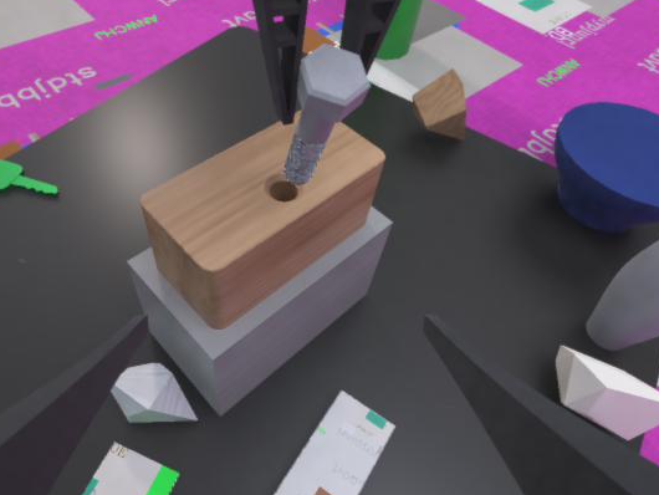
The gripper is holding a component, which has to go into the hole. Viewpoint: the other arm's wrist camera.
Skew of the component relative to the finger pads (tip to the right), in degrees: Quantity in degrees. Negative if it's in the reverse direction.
2

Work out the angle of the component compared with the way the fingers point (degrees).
19°

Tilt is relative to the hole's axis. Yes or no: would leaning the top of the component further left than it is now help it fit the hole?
yes

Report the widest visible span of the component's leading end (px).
29 px

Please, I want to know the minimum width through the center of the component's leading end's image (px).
25 px

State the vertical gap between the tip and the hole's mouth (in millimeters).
13 mm

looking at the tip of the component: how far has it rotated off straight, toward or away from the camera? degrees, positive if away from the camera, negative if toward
+18°

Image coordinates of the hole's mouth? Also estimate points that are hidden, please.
[284, 187]

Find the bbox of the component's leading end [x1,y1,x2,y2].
[283, 159, 311, 185]

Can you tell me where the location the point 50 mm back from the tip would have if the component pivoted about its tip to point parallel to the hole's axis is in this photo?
[314, 27]

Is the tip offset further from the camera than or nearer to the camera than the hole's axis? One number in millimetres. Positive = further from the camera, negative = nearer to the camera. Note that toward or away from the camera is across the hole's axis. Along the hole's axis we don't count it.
-5

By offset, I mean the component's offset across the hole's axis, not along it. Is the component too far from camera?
No

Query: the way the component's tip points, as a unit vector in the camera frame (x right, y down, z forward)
[-0.15, 0.32, 0.94]

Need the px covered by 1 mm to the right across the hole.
2.8

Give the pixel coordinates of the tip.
[297, 172]
